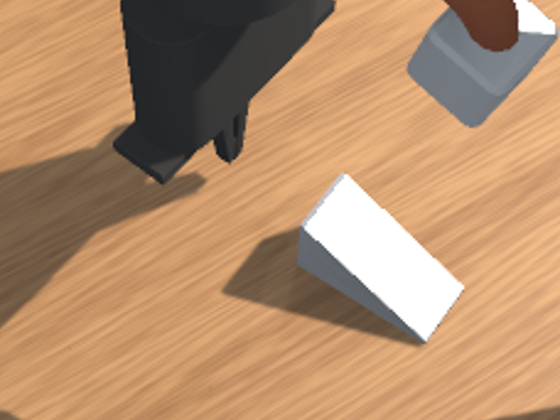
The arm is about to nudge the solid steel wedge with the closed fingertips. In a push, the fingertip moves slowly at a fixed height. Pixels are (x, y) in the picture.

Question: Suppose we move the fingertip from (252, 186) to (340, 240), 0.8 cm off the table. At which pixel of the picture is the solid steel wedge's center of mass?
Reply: (364, 253)

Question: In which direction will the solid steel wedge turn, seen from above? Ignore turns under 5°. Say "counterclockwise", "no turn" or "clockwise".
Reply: no turn
